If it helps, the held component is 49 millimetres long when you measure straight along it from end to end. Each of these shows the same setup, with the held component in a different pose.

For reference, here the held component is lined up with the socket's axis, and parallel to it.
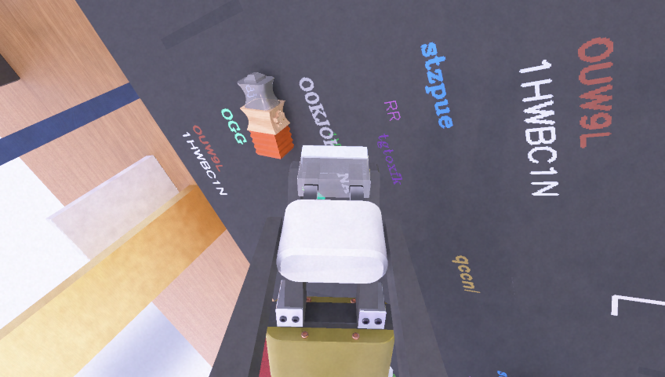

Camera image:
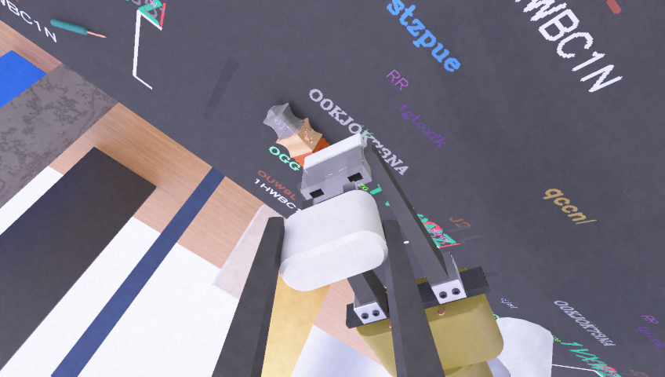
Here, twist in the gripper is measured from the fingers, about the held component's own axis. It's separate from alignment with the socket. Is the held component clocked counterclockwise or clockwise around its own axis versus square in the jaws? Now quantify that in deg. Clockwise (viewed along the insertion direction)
Counterclockwise, 26°
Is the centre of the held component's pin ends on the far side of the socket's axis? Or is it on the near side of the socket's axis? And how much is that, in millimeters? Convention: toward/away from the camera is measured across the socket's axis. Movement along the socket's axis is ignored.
Far side, 0.6 mm
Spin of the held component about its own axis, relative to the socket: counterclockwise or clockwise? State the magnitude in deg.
Clockwise, 4°
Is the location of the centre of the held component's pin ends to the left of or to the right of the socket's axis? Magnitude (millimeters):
Left, 3.0 mm
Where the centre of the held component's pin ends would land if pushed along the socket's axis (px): x=329, y=186

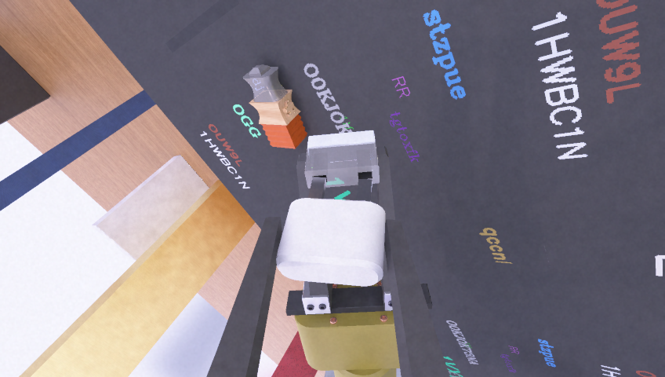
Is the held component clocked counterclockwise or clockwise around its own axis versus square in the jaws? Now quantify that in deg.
Counterclockwise, 6°
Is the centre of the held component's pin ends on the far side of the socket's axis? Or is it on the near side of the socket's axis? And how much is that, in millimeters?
0.0 mm
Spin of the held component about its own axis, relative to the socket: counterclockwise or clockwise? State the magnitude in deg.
Clockwise, 2°
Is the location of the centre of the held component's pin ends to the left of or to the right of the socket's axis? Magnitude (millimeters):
0.0 mm
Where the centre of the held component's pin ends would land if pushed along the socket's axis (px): x=342, y=177

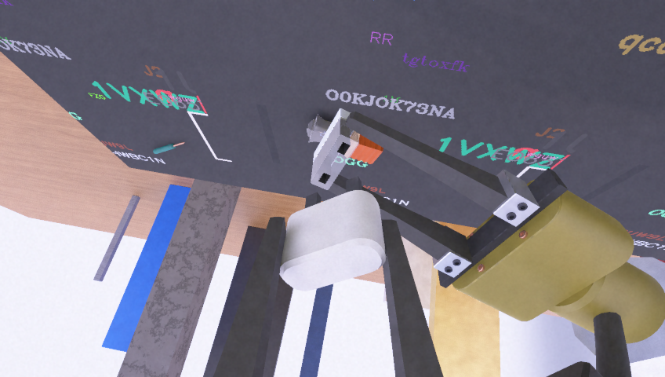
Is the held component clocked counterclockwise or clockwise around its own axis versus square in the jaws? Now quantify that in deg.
Counterclockwise, 28°
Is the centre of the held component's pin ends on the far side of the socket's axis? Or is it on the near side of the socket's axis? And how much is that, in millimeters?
Near side, 0.1 mm
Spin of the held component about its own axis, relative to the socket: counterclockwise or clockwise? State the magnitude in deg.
Clockwise, 35°
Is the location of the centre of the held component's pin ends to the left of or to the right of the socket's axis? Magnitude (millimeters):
Right, 0.2 mm
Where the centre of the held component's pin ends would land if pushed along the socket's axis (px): x=334, y=163

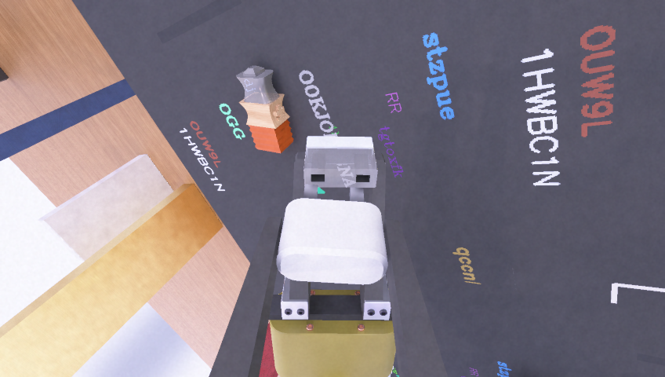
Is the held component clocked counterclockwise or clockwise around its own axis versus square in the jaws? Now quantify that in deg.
Clockwise, 3°
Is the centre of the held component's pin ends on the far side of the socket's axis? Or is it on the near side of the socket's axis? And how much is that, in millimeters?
Far side, 4.2 mm
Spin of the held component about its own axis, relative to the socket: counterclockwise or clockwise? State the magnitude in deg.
Clockwise, 3°
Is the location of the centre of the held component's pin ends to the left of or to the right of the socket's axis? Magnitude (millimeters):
Left, 3.3 mm
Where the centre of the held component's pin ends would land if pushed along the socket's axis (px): x=333, y=185

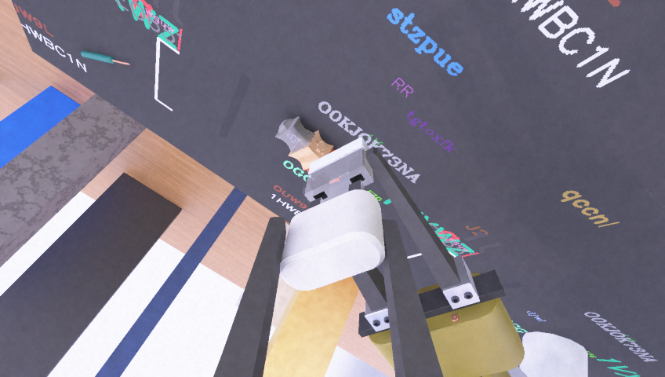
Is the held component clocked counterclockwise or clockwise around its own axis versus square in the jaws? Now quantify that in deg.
Counterclockwise, 31°
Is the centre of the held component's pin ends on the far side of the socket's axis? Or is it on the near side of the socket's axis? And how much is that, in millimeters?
Near side, 2.1 mm
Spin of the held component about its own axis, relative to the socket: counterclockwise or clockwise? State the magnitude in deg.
Clockwise, 2°
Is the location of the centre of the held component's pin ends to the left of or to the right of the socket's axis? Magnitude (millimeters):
Left, 0.7 mm
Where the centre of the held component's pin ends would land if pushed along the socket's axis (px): x=337, y=184

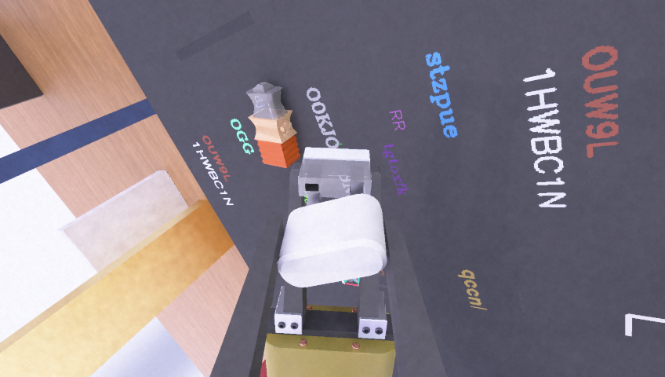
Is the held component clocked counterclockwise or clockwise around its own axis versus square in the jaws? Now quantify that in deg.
Counterclockwise, 20°
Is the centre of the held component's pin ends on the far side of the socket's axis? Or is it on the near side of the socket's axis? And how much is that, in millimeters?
Far side, 1.6 mm
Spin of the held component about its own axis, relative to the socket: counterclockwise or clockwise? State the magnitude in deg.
Counterclockwise, 20°
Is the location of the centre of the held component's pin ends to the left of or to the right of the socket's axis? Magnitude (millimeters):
Right, 1.1 mm
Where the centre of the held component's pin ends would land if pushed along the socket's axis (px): x=336, y=191

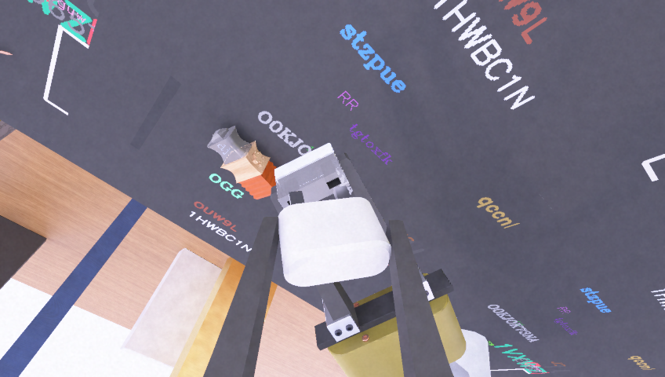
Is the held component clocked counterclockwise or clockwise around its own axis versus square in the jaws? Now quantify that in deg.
0°
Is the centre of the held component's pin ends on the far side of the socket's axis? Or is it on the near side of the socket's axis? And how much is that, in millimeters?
Near side, 2.7 mm
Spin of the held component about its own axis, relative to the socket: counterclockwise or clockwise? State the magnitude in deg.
Clockwise, 24°
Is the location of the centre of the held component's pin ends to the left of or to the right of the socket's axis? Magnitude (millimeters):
Right, 1.8 mm
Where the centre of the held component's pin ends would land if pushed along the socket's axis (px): x=316, y=187
